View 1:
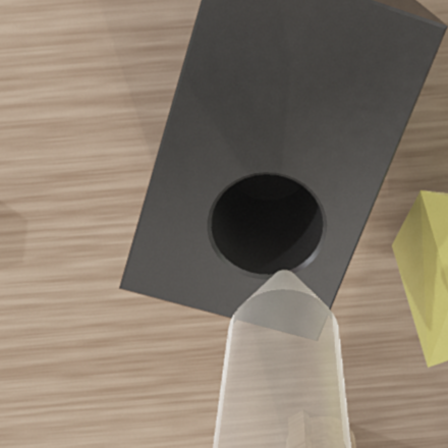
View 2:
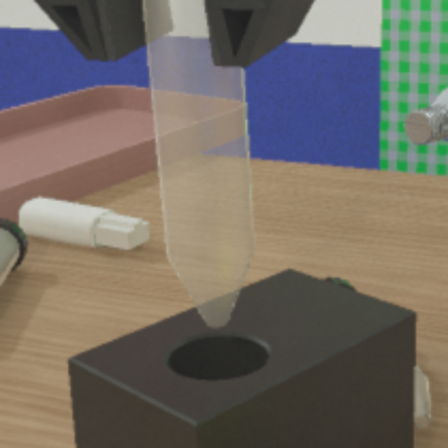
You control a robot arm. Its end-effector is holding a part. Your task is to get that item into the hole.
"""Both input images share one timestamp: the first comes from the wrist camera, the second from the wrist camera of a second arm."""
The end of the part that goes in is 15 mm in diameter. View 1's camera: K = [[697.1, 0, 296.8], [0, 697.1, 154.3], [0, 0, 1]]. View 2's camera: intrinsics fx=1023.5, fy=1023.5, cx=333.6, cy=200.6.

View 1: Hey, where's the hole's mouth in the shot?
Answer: (267, 227)
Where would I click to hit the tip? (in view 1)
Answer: (284, 280)
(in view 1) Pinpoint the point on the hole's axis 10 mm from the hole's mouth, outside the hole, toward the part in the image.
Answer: (266, 258)
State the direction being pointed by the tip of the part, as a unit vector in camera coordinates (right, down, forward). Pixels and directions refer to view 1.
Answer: [-0.01, -0.39, 0.92]
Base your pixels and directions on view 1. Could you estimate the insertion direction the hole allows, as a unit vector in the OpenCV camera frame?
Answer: [-0.03, -0.36, 0.93]
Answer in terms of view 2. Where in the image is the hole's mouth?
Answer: (218, 354)
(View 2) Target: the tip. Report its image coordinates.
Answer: (217, 322)
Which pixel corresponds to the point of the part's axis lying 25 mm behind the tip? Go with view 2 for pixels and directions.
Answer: (206, 187)
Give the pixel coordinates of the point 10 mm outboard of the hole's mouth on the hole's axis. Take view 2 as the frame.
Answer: (216, 304)
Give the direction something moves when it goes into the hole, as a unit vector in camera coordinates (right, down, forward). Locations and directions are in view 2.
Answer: [0.00, 0.95, 0.31]
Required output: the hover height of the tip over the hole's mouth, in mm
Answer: 8.9
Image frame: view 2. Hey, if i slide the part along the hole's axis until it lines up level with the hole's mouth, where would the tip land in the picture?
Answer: (219, 368)
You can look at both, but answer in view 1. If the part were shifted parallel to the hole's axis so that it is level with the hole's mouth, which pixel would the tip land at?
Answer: (283, 252)
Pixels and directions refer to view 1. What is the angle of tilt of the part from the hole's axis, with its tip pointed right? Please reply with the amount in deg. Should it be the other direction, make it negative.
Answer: 1
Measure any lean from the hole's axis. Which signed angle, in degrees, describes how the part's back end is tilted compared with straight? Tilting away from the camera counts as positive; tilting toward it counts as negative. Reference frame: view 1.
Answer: +2°
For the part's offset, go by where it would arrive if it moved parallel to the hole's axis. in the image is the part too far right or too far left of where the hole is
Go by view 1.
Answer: too far right
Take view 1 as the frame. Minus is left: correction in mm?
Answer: -2.7 mm
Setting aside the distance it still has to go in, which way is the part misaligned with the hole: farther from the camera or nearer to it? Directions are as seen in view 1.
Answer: Farther
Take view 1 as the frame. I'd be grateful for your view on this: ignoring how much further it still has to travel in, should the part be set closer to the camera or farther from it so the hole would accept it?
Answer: closer
